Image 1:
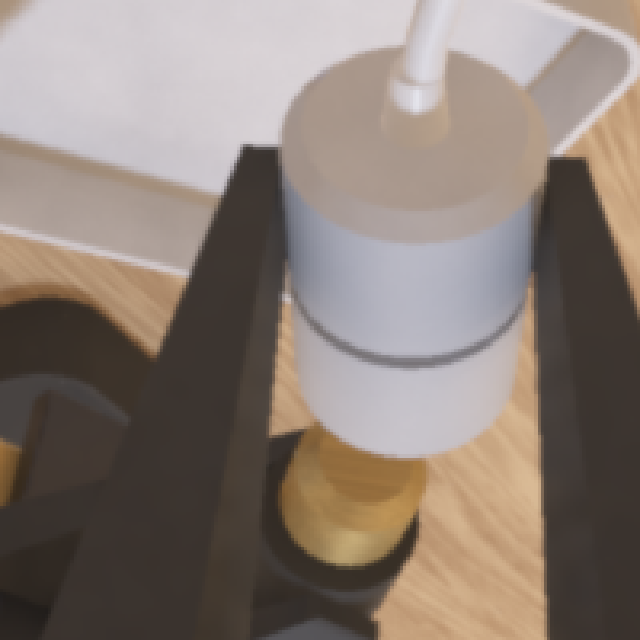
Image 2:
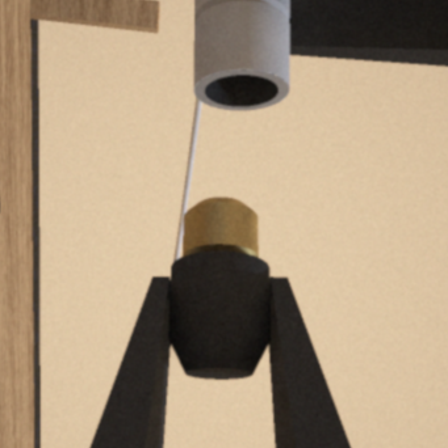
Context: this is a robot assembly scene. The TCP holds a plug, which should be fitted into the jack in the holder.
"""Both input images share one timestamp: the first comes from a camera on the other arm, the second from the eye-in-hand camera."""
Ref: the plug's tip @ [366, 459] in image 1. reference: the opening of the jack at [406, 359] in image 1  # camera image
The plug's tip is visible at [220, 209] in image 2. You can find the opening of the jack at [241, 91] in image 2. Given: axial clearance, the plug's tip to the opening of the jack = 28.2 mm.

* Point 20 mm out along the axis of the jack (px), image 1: [402, 460]
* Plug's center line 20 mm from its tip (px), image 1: [330, 533]
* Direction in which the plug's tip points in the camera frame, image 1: [0.25, -0.61, -0.75]
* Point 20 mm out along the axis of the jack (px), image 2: [241, 177]
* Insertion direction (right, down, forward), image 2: [0.01, -1.00, 0.08]
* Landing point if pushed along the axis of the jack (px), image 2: [221, 83]
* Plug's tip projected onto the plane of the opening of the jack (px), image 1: [365, 319]
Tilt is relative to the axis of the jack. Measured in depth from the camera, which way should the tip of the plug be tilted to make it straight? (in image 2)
Toward the camera
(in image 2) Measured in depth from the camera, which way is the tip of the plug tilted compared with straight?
Away from the camera
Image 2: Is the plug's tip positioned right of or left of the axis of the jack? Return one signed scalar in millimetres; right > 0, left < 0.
-4.5
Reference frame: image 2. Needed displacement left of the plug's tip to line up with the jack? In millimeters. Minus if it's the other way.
-4.5
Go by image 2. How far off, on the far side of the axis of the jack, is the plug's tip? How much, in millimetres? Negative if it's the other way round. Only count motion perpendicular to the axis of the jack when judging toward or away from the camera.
-4.4
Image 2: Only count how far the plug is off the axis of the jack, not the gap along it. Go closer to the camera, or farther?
Farther.
